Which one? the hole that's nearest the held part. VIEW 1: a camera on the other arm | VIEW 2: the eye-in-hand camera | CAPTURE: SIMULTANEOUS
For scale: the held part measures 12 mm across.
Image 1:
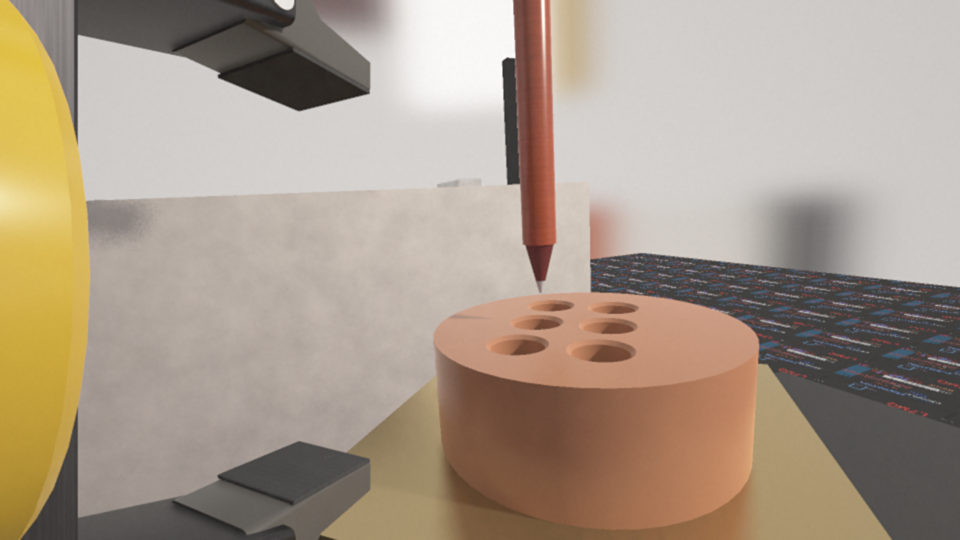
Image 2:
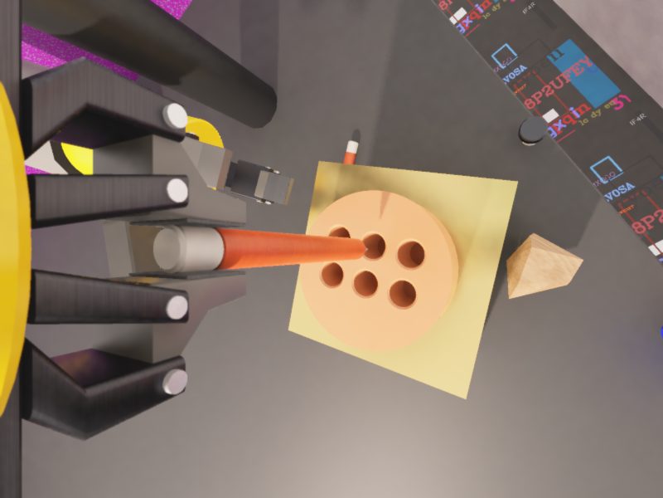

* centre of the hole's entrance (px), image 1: (536, 321)
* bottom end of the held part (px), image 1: (541, 292)
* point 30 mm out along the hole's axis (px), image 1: (533, 239)
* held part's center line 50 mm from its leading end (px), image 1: (536, 148)
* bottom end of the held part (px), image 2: (366, 249)
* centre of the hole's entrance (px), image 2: (372, 246)
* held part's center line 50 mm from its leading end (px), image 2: (329, 249)
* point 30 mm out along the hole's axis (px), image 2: (354, 245)
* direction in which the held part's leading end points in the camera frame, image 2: [0.45, 0.00, 0.89]
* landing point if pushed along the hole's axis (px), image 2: (372, 249)
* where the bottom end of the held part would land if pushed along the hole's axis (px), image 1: (541, 321)
